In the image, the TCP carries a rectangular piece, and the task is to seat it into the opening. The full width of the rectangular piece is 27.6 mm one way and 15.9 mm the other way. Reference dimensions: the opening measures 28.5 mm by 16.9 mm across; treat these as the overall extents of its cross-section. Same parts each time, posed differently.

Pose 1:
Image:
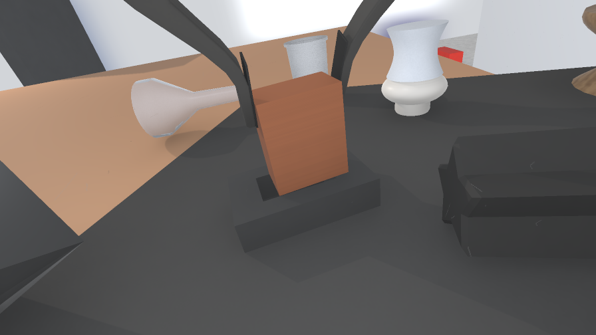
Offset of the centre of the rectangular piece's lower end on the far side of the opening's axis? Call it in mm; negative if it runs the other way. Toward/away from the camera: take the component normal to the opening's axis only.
1
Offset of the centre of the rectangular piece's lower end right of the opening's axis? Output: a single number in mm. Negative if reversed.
5
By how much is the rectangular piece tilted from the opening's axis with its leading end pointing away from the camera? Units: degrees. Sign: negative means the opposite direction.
3

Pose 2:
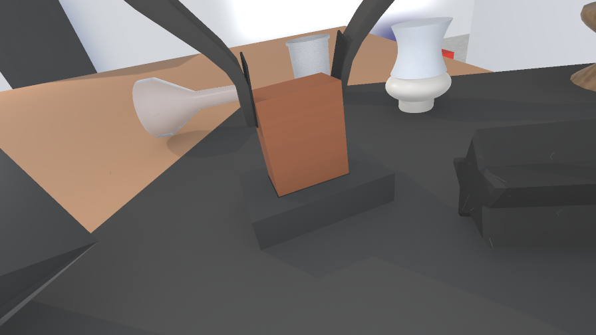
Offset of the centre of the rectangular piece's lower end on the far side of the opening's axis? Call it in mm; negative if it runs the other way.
0
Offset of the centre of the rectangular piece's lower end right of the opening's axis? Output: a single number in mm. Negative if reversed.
0
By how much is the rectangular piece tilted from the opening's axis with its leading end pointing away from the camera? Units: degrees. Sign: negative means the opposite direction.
0

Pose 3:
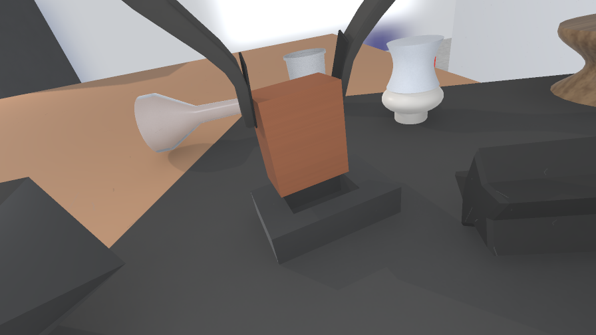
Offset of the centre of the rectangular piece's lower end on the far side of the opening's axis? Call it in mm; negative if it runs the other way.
-1
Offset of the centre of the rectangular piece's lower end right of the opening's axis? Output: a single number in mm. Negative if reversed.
-3
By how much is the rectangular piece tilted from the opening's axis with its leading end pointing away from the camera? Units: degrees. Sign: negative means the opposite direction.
0

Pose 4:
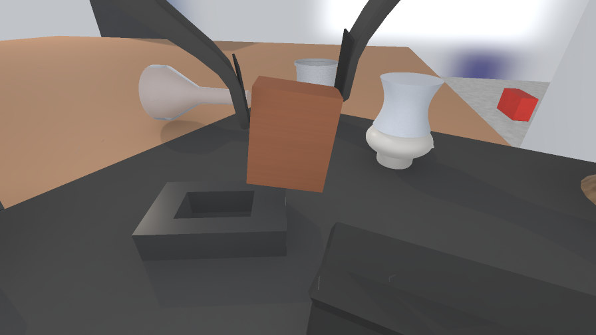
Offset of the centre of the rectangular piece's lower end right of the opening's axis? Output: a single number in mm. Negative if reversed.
28

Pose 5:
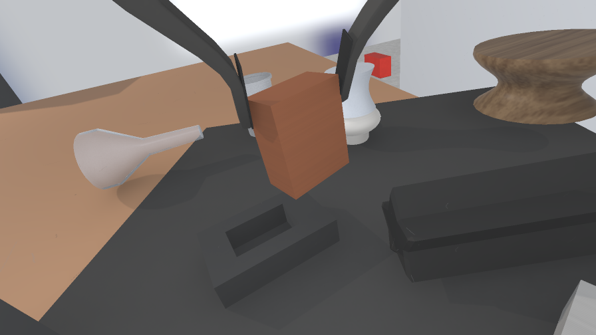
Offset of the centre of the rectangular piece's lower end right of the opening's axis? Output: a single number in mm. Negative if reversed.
25
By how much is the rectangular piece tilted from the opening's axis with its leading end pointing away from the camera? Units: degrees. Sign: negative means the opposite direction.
1

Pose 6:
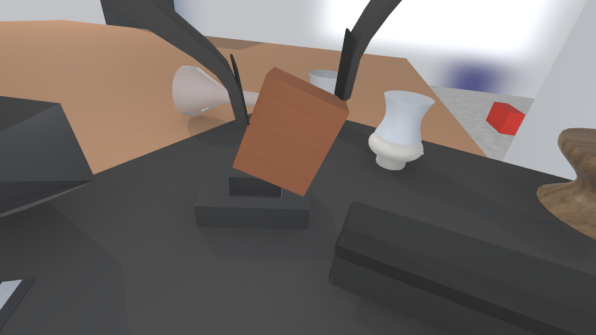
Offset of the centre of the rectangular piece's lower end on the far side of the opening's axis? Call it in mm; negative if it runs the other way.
-26
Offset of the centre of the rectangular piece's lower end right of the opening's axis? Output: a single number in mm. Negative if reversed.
8

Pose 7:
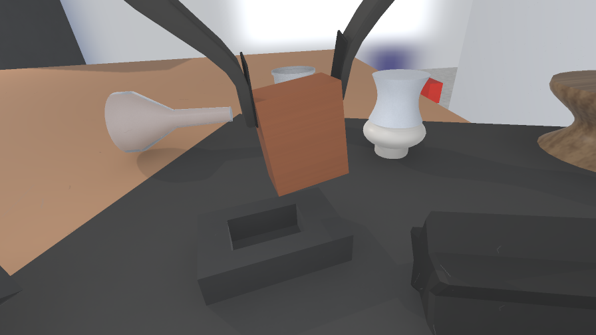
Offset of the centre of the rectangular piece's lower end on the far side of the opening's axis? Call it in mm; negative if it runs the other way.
10
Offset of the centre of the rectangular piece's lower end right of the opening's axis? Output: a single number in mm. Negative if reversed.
17
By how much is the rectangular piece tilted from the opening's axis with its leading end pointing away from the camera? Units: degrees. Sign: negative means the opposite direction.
2

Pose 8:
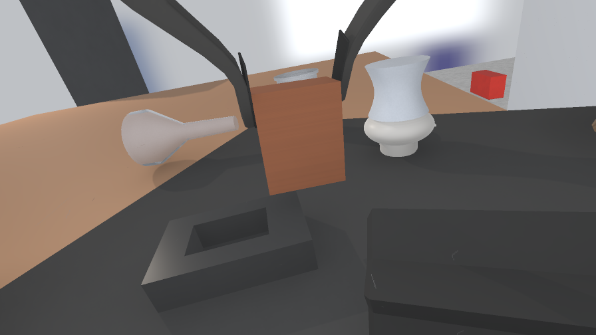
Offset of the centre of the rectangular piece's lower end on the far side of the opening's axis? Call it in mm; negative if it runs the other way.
5
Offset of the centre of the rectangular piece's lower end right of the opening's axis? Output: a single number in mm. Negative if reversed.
32
